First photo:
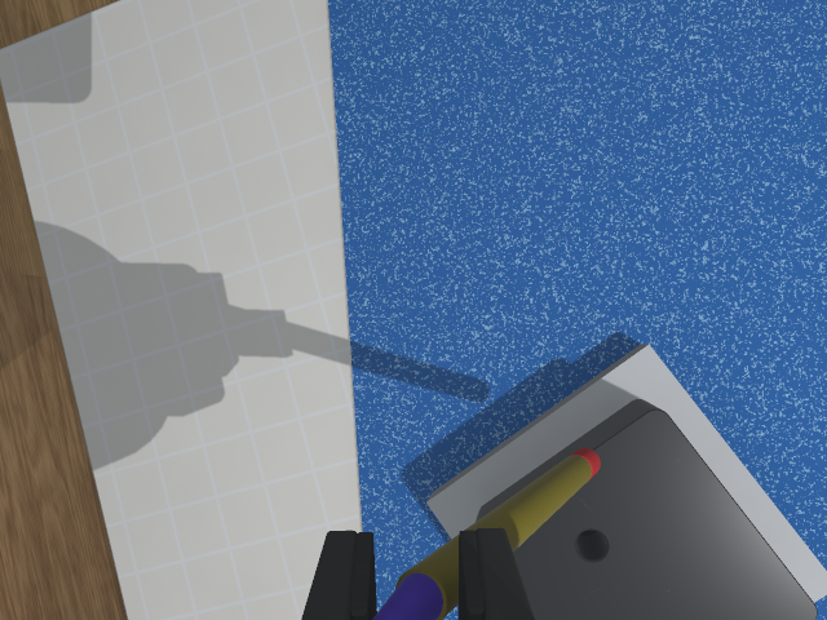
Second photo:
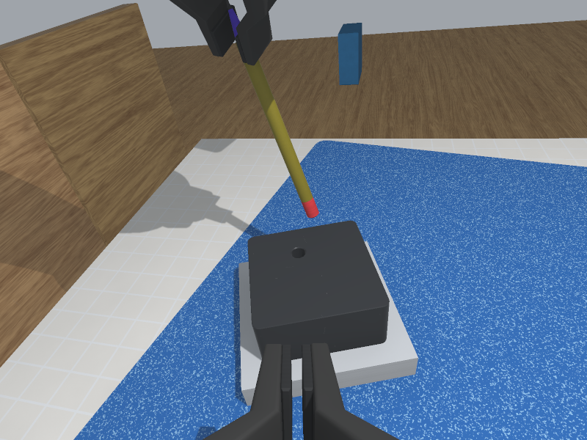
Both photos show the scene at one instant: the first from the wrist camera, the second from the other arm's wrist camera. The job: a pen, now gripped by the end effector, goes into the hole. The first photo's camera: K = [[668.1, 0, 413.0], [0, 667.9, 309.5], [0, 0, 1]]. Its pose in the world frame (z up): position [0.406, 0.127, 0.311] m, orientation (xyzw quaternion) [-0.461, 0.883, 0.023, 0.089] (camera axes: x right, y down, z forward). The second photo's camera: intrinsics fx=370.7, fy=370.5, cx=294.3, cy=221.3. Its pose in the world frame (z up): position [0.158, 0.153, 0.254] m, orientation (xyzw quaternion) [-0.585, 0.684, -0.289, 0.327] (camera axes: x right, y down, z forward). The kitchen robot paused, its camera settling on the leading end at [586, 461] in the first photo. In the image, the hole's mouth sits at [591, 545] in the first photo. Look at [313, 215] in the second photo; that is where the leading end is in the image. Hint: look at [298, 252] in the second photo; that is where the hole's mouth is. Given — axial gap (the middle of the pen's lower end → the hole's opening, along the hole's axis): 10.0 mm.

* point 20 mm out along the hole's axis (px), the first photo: [597, 566]
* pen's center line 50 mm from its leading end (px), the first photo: [543, 497]
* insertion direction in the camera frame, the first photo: [0.18, 0.04, 0.98]
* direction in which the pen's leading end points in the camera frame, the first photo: [0.45, 0.03, 0.89]
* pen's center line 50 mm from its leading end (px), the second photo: [287, 152]
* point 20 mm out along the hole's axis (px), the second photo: [295, 229]
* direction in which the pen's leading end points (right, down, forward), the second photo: [0.35, 0.80, 0.48]
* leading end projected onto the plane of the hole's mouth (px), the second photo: [314, 226]
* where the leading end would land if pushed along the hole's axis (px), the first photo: [584, 456]

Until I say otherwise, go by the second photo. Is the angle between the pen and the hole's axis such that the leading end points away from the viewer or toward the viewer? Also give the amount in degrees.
toward, 8°

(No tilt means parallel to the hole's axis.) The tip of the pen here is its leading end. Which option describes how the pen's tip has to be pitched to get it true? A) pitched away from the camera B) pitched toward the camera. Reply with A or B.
A

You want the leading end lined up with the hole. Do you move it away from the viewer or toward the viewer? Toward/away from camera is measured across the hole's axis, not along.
toward

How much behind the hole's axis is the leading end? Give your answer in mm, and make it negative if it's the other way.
+25.6

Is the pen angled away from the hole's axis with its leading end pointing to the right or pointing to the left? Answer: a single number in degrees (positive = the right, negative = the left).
+14
